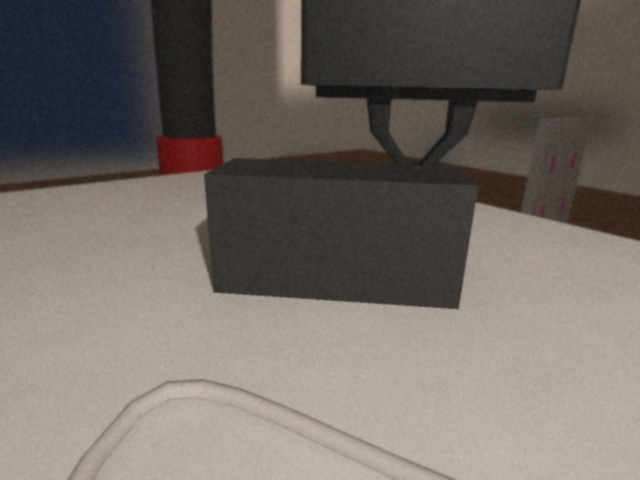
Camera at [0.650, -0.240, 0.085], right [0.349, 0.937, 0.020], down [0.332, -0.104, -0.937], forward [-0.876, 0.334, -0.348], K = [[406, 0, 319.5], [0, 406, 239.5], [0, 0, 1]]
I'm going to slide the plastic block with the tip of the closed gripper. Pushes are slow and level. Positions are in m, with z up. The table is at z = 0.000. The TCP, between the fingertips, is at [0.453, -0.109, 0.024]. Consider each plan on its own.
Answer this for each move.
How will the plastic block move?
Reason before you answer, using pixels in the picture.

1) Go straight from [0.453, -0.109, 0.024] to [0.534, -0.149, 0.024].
Center of mass: [337, 227]
Path: [410, 202] to [434, 264]
Looking along the push, its line passes 0.039 m left of the center of mass.
Pushing on the left turns it clockwise.
Answer: It slides, and turns clockwise by about 45° (seen from above).

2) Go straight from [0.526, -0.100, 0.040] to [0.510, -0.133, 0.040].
Center of mass: [337, 227]
Path: [525, 206] to [436, 202]
Looking along the push, its line passes 0.001 m left of the center of mass.
That leaves almost no lever to turn it.
Answer: It slides along with almost no turn.

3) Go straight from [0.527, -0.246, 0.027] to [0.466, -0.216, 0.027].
Center of mass: [337, 227]
Path: [159, 282] to [227, 218]
Looking along the push, its line passes 0.052 m left of the center of mass.
Pushing on the left turns it clockwise.
Answer: It slides, and turns clockwise by about 20° (seen from above).

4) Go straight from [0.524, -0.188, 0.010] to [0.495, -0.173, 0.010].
Center of mass: [337, 227]
Path: [328, 300] to [334, 266]
Looking along the push, its line passes 0.001 m left of the center of mass.
That leaves almost no lever to turn it.
Answer: It slides along with almost no turn.

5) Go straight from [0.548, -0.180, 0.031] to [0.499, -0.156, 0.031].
Center of mass: [337, 227]
Path: [380, 273] to [376, 221]
Looking along the push, its line passes 0.017 m right of the center of mass.
Pushing on the right turns it counterclockwise.
Answer: It slides, and turns counterclockwise by about 20° (seen from above).

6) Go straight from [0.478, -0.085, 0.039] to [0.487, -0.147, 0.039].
Center of mass: [337, 227]
Path: [475, 183] to [382, 195]
Looking along the push, its line passes 0.001 m left of the center of mass.
The fingertip meets that side 55° from head-on, so it slides along it, and the force ends up left of the center of mass.
That turns it clockwise.
Answer: It slides, and turns clockwise by about 10° (seen from above).
